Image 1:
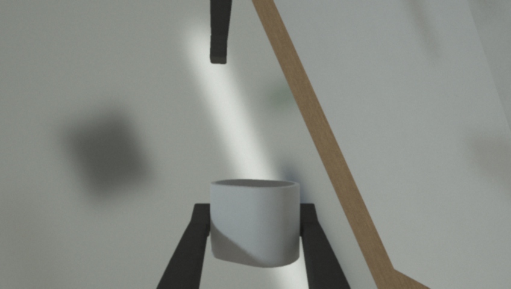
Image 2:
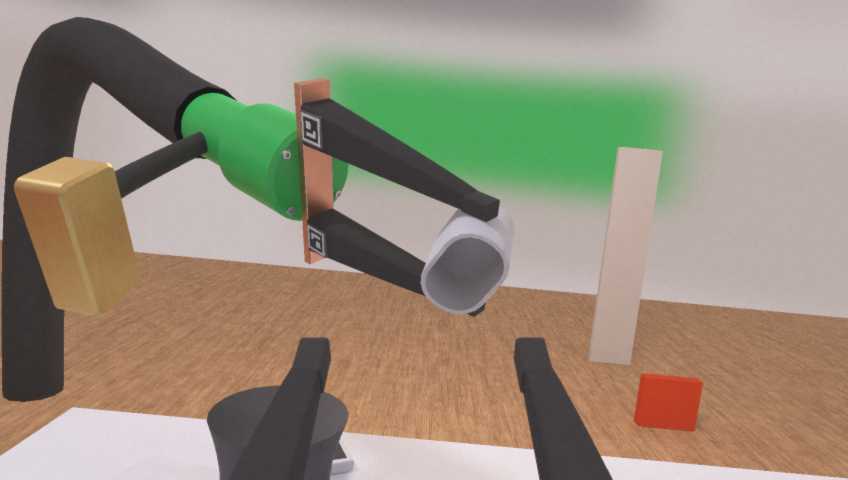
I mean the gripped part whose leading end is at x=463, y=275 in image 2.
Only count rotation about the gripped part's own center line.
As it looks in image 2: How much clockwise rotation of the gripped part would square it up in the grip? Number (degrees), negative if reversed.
-29
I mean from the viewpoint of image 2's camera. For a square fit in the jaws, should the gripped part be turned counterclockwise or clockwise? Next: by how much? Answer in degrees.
29 degrees counterclockwise
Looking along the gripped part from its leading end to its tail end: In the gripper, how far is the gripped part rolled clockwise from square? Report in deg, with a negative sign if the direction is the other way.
29
